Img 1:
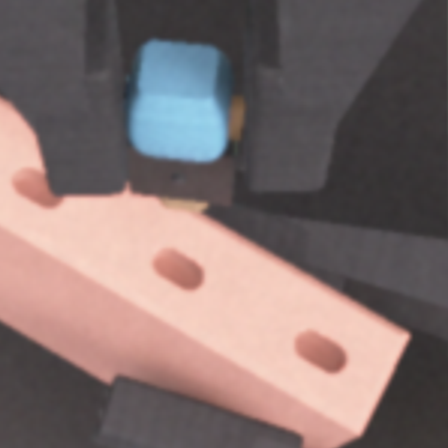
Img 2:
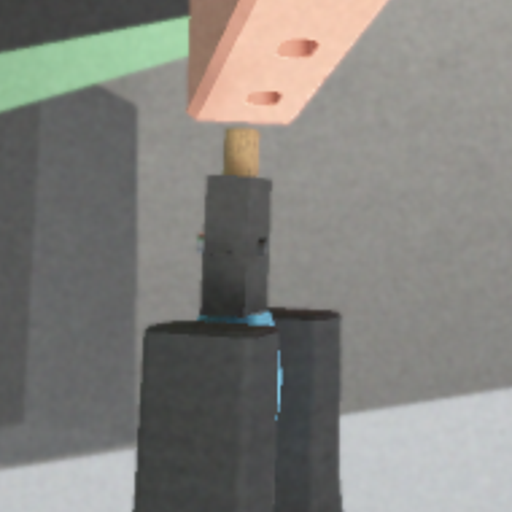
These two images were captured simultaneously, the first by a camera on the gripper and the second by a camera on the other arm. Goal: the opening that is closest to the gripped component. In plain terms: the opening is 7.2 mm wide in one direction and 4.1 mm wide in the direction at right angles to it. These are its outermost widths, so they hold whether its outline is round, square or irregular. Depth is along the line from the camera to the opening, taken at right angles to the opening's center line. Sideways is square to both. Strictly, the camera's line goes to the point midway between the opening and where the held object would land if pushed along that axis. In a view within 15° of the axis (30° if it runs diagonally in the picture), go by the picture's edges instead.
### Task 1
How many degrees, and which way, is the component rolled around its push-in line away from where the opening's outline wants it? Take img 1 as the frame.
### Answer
21.5° counterclockwise.
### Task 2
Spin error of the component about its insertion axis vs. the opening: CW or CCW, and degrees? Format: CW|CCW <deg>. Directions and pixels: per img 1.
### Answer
CCW 21.5
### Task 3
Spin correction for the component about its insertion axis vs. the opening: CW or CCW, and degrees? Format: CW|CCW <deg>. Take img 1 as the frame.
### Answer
CW 21.5
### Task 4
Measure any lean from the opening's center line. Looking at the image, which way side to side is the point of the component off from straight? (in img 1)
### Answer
Right
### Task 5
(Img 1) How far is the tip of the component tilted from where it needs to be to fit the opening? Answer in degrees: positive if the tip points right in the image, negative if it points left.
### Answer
+10.5°
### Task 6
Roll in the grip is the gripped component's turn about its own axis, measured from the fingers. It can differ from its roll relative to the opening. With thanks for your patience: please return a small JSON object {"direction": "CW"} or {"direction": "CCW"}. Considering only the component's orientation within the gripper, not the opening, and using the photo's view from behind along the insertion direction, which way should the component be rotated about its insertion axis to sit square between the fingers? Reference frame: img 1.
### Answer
{"direction": "CCW"}
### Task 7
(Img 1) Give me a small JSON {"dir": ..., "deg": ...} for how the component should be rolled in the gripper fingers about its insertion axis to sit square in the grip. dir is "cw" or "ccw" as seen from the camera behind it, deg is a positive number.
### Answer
{"dir": "ccw", "deg": 8.8}
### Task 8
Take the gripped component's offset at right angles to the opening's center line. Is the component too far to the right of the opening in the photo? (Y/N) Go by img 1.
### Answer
N
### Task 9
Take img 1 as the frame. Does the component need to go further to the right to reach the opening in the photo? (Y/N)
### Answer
Y
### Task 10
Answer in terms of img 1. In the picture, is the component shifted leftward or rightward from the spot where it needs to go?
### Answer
It's shifted leftward.
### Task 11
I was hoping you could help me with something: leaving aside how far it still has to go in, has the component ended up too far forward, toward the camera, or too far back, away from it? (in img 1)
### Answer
back
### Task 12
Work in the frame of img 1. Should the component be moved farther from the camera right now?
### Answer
No
